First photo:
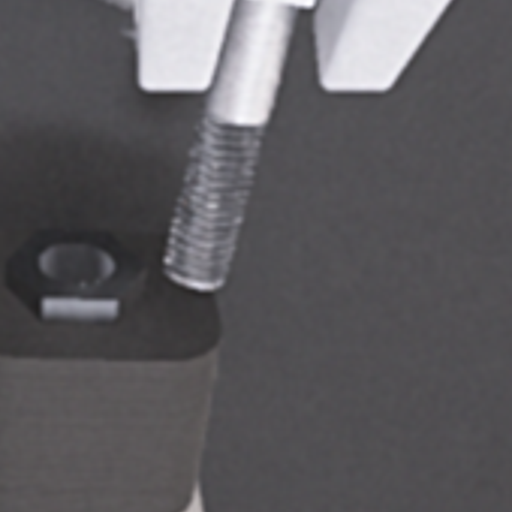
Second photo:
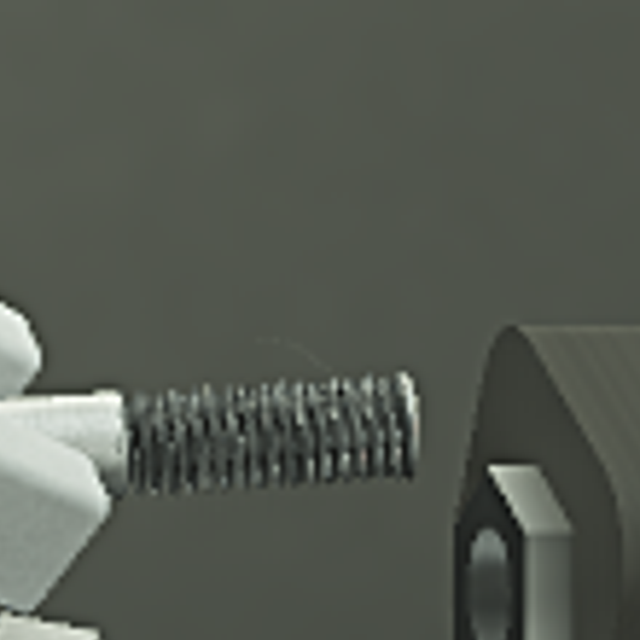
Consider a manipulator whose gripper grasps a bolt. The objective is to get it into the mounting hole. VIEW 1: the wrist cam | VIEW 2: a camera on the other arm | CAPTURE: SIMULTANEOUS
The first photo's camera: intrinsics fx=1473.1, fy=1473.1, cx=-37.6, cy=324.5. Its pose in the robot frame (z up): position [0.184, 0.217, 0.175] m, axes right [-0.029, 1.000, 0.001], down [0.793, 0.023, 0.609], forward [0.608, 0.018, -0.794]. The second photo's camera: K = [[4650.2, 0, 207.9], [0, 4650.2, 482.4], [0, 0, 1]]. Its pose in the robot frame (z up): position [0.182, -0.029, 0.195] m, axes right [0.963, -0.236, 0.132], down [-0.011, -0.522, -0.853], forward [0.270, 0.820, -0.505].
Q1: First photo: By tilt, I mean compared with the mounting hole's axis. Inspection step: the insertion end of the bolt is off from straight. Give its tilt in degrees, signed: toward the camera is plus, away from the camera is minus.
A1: 9°
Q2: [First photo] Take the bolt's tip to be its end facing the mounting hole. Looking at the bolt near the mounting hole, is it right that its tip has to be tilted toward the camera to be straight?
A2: No
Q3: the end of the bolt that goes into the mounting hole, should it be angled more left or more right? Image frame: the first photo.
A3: right
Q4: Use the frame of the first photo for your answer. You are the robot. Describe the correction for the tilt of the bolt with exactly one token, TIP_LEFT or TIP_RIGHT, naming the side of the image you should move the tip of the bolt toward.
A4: TIP_RIGHT
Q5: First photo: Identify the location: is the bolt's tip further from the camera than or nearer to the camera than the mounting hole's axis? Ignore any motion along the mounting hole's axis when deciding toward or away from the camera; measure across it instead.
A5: nearer
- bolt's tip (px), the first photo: [194, 273]
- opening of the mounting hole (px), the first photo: [76, 263]
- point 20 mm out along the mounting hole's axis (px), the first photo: [89, 125]
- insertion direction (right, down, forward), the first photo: [-0.03, 0.79, 0.61]
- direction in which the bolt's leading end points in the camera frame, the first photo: [-0.15, 0.86, 0.49]
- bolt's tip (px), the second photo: [410, 427]
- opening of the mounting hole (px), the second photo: [489, 591]
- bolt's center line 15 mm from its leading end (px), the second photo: [207, 440]
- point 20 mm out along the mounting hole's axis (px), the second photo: [220, 596]
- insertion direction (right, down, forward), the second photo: [0.96, -0.01, 0.27]
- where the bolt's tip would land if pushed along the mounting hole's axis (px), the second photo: [447, 426]
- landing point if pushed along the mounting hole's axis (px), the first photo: [191, 292]
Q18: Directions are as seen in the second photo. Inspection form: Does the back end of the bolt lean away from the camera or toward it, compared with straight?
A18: The back end leans 10° away from the camera.
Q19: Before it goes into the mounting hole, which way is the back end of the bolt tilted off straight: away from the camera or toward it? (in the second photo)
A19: The back end is tilted 10° away from the camera.
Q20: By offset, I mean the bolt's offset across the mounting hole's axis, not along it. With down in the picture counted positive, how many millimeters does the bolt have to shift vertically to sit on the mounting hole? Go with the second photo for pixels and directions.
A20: 12 mm
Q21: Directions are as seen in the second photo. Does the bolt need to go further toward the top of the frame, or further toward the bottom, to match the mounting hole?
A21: Further toward the bottom
